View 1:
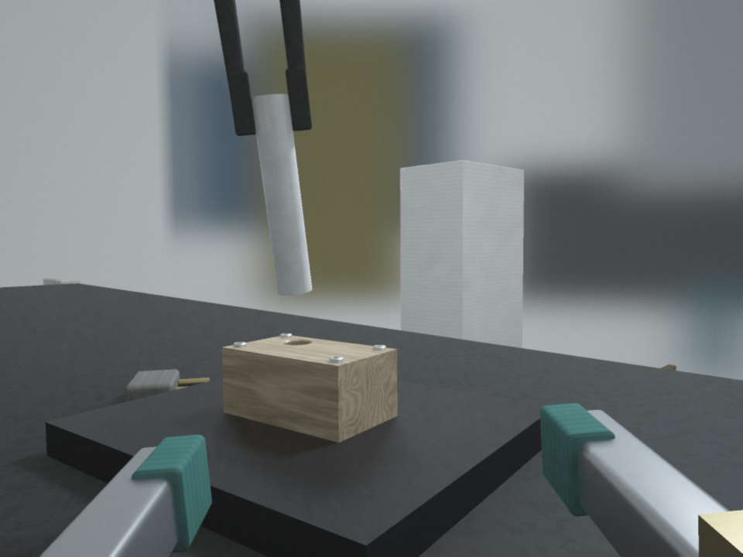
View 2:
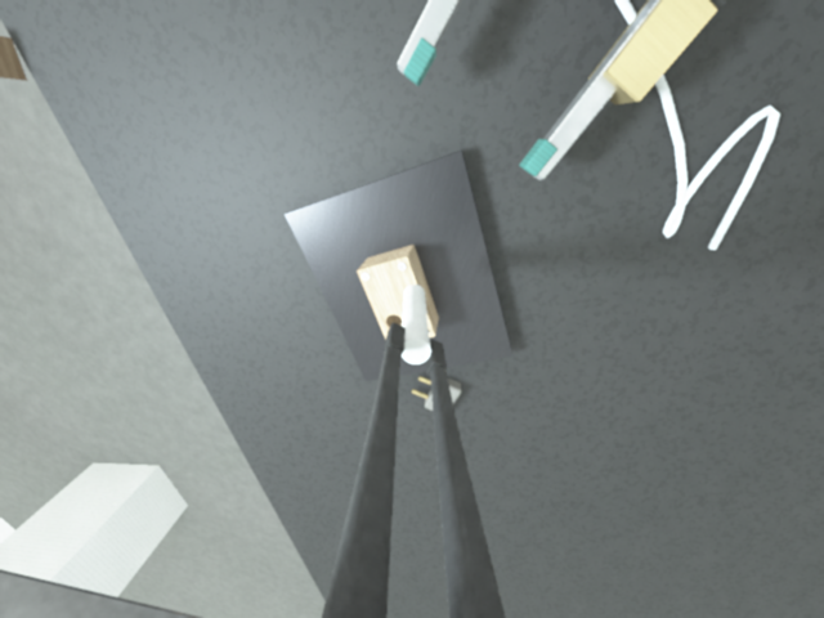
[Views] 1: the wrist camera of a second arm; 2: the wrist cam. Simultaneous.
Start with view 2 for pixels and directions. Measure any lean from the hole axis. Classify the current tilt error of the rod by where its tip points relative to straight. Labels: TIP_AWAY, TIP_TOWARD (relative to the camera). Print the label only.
TIP_AWAY

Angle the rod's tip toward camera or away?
toward

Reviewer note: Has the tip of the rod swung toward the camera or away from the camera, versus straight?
The tip has swung 7° away from the camera.

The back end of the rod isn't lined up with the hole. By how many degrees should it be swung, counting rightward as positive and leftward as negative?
-7°

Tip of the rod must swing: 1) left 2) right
2

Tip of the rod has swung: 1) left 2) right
1

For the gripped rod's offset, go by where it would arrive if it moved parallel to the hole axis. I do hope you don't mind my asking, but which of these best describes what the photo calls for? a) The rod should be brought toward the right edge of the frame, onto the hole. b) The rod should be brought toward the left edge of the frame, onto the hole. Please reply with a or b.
b

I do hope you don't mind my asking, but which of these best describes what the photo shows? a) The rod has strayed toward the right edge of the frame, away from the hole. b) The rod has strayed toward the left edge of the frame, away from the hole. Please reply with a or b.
a

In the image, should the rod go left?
Yes

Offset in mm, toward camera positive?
43.7 mm

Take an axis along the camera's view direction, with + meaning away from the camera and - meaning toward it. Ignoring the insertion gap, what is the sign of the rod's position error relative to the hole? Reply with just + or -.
-

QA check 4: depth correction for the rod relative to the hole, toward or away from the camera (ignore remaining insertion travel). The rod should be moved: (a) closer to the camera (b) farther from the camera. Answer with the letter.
b
